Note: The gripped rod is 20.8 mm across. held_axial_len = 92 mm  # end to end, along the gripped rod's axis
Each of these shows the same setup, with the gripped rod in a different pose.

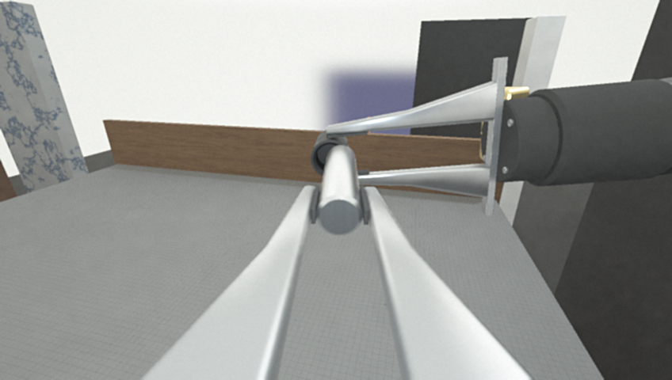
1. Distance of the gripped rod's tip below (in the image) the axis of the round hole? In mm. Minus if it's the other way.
-2.6
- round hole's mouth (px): (330, 159)

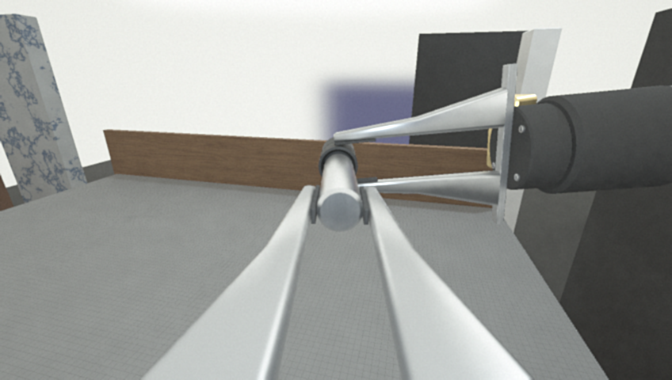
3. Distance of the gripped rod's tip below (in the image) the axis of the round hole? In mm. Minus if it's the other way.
0.1
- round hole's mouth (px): (338, 166)

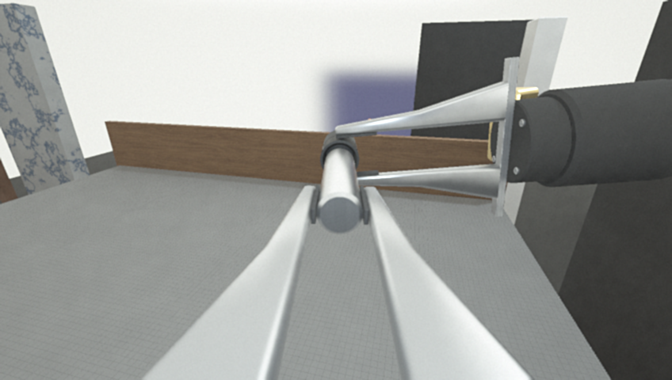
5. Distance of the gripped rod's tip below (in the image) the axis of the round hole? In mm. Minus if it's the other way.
0.0
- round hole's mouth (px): (339, 159)

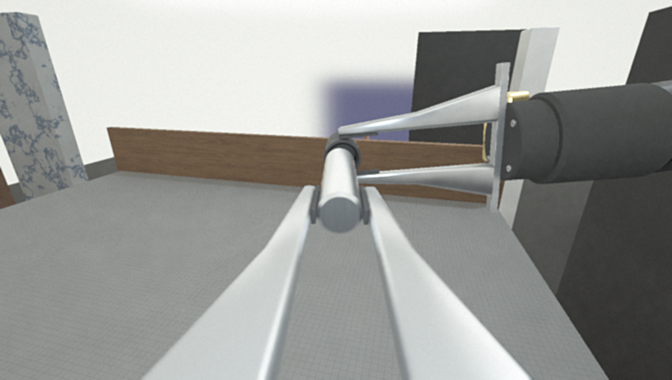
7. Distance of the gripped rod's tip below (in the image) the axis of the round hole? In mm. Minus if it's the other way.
-1.8
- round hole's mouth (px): (342, 158)

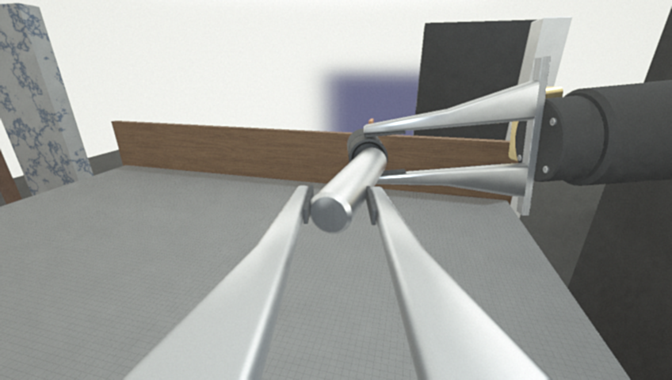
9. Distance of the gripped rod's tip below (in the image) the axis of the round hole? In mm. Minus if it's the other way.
-0.6
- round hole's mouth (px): (368, 158)

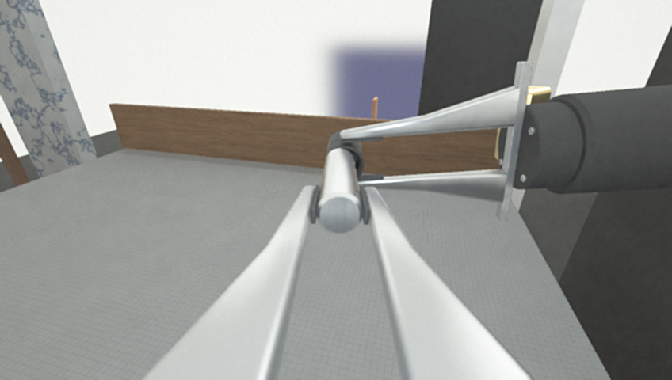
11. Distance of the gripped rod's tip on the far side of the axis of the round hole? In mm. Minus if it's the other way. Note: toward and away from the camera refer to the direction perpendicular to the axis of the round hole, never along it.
-3.8
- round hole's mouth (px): (344, 165)

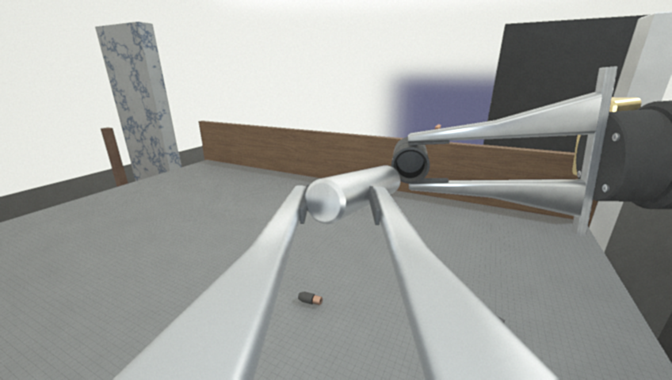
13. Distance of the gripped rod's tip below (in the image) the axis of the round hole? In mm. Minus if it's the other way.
4.6
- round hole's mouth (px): (410, 165)
